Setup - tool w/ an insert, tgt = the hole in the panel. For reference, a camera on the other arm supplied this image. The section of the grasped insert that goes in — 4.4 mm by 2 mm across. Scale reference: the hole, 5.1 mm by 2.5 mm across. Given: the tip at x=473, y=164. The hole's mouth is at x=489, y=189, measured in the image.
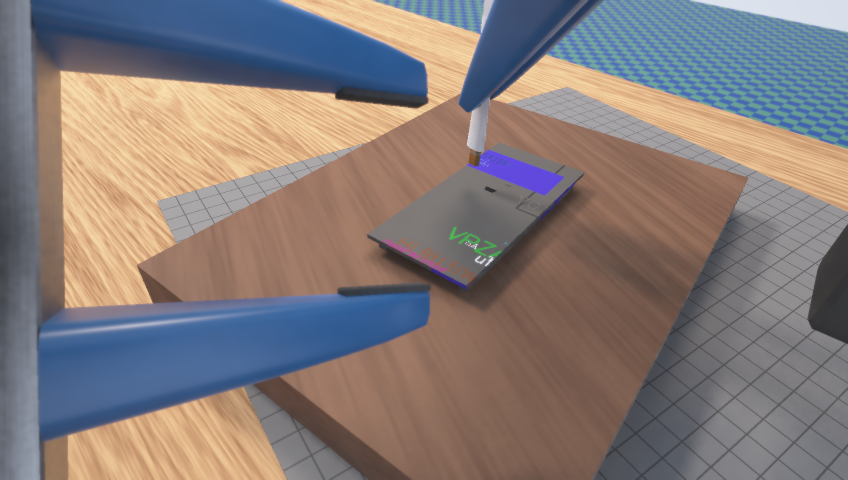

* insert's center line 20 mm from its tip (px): x=479, y=113
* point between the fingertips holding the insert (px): x=478, y=100
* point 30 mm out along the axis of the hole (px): x=498, y=115
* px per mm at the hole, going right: 2.6
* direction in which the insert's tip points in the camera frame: [-0.06, 0.81, 0.58]

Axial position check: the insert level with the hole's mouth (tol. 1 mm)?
no
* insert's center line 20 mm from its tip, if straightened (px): x=477, y=114
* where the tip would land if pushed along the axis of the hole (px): x=471, y=184

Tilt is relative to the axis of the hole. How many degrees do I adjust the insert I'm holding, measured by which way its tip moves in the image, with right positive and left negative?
2°

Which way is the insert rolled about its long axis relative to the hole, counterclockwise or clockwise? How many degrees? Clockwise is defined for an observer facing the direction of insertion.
Can't tell exactly from this view: somewhere between 26 degrees clockwise and 13 degrees counterclockwise. I'd look again from closer, or from another side.

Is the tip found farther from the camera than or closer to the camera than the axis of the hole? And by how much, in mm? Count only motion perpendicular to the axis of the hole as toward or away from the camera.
farther, 2.7 mm

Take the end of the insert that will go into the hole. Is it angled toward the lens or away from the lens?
Toward the lens

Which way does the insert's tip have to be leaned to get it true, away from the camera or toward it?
Away
